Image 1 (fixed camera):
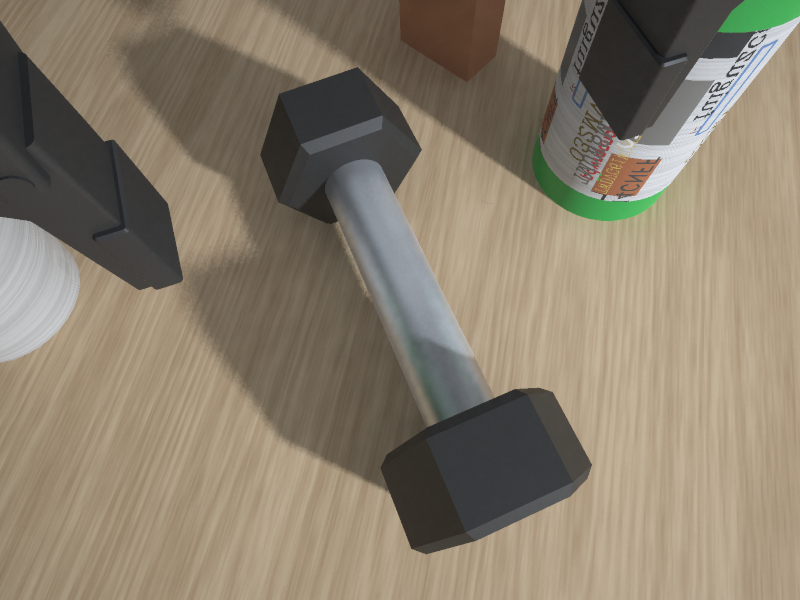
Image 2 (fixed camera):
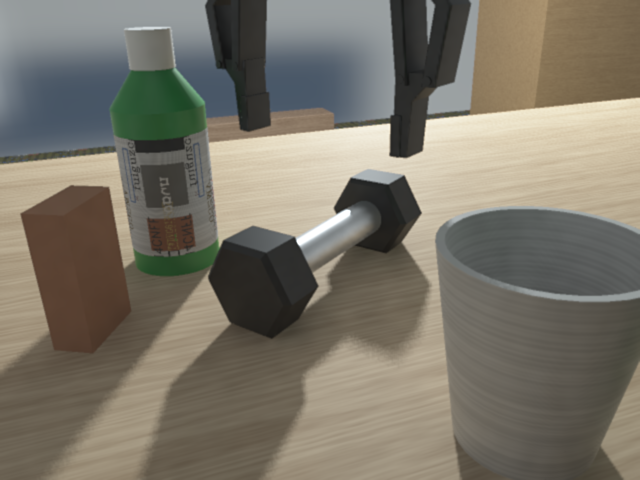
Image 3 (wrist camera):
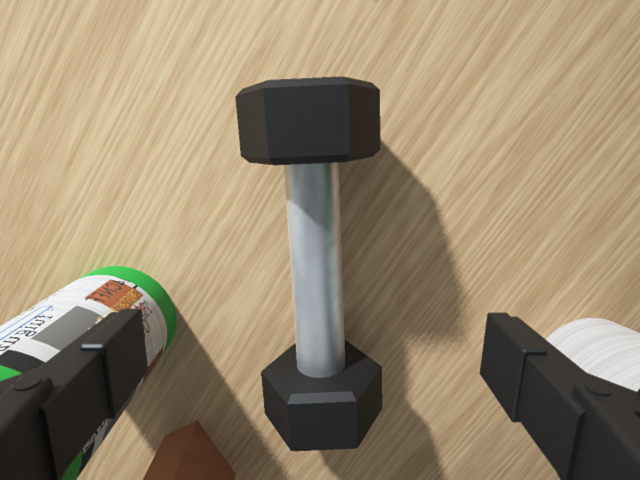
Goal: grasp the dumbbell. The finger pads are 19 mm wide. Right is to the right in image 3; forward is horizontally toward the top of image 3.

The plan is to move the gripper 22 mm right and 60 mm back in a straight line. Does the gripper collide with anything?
No.
